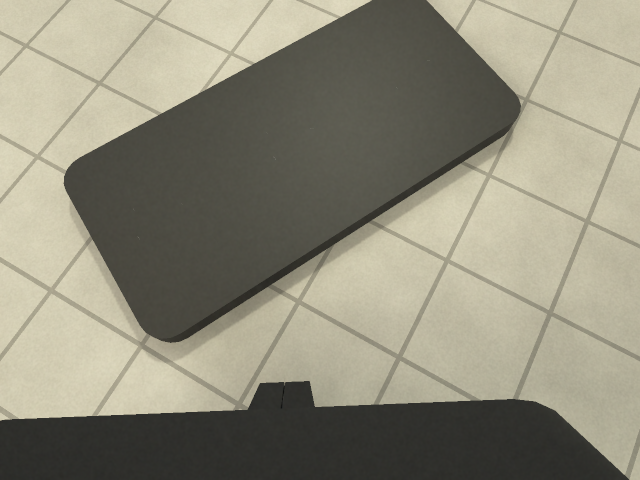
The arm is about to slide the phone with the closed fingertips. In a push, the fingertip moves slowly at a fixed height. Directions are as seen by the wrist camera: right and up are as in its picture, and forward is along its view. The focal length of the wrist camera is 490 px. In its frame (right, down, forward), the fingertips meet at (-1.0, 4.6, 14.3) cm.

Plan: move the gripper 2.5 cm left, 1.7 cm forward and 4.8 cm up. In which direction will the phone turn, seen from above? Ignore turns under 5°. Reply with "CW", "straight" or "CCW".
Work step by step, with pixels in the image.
The push goes from (285, 398) to (213, 234).
In the image, it goes mostly up.
The center of mass is at (299, 146).
The push's line passes left of the center of mass.
Pushing up, left of the center of mass, turns it clockwise.
Answer: CW

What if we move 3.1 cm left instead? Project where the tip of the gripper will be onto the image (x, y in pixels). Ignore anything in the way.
(180, 398)

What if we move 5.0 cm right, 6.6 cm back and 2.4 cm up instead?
(571, 382)
